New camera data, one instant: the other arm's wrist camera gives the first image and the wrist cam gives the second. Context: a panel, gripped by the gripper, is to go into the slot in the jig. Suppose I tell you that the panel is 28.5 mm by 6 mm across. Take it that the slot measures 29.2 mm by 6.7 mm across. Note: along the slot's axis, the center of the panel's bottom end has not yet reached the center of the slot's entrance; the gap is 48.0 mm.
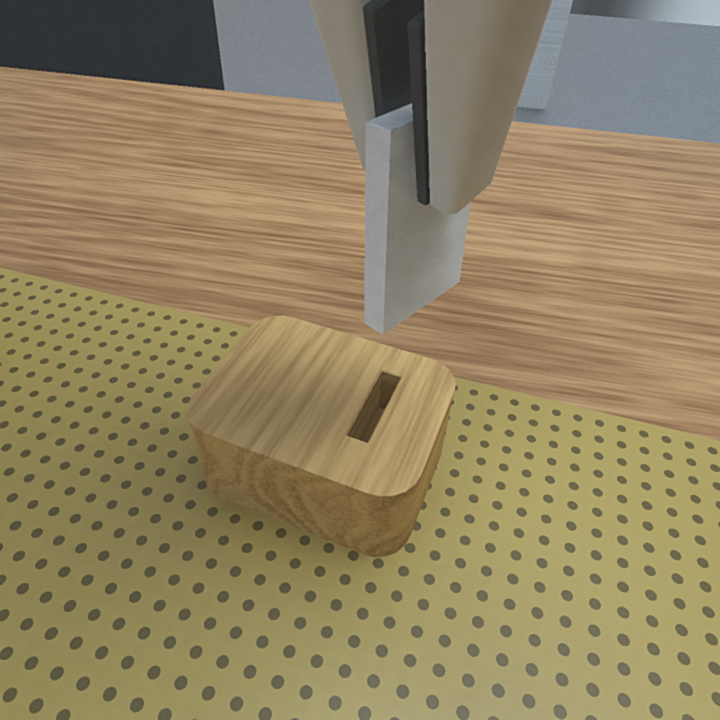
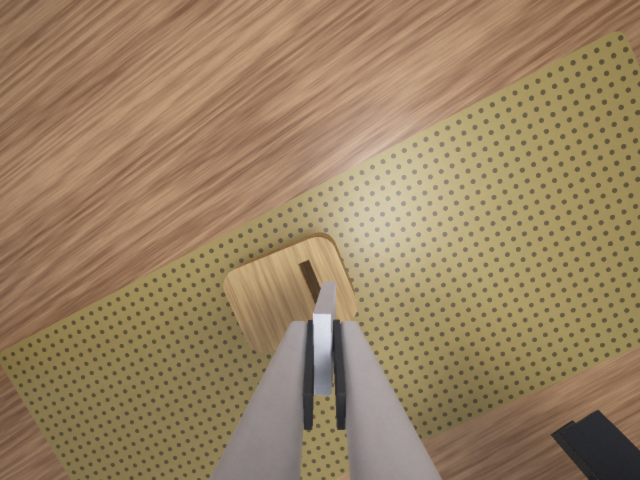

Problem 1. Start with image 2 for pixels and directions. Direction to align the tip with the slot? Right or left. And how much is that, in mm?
Left, 11.2 mm

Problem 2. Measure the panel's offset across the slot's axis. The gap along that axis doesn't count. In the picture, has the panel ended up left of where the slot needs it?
No

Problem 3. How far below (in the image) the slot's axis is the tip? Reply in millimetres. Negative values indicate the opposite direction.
1.6

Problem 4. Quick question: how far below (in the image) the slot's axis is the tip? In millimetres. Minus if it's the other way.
1.6

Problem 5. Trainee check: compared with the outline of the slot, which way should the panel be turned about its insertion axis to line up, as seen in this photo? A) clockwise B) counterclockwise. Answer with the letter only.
B

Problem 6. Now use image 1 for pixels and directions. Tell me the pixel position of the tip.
(413, 302)

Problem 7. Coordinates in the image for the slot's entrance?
(375, 404)

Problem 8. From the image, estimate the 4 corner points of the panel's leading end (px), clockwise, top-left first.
(364, 323), (440, 272), (459, 282), (383, 335)

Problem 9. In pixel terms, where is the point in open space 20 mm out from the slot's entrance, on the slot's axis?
(378, 358)

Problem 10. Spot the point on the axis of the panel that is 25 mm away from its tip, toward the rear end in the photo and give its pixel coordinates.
(421, 208)

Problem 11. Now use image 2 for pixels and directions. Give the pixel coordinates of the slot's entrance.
(312, 283)

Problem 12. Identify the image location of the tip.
(329, 310)

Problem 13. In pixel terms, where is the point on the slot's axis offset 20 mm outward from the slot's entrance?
(310, 292)

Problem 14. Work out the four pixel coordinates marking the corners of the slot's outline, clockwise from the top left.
(298, 264), (308, 260), (326, 303), (316, 307)

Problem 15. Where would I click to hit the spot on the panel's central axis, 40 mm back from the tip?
(323, 347)

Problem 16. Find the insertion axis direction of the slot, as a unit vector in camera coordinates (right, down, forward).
[0.04, -0.10, 0.99]

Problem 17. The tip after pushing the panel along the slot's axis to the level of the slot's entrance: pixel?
(330, 286)

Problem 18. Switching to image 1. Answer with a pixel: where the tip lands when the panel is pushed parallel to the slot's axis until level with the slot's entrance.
(398, 427)

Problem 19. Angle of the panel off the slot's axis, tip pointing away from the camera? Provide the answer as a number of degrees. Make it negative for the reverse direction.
-1

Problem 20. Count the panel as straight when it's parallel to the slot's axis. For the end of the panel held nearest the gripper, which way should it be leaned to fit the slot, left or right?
right

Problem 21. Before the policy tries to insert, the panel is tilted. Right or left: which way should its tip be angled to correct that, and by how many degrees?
Left, 2 degrees
